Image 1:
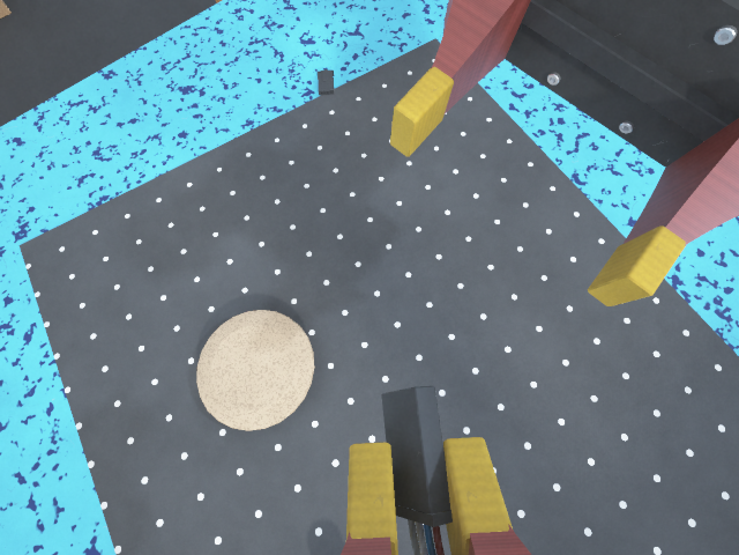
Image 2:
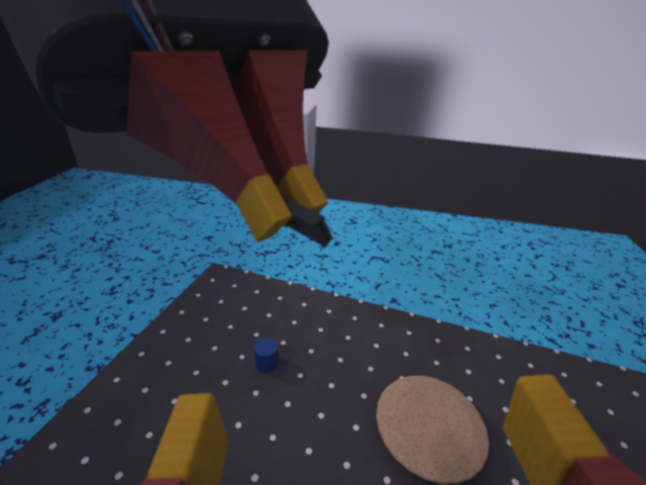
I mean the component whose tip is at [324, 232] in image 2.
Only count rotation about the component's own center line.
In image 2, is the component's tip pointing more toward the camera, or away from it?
toward
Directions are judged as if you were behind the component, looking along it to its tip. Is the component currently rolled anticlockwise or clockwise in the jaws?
clockwise
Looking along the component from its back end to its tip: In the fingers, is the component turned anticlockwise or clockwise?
clockwise
